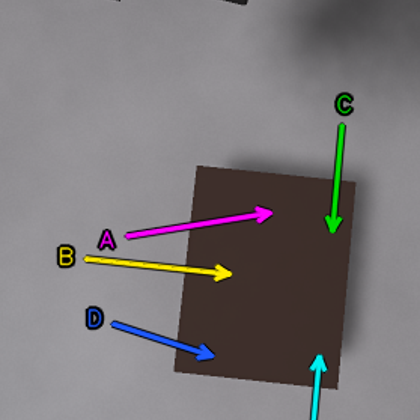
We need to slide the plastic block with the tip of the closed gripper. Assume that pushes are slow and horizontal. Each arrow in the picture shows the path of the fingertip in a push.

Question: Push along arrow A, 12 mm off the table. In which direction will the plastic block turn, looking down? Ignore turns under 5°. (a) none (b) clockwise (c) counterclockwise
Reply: b
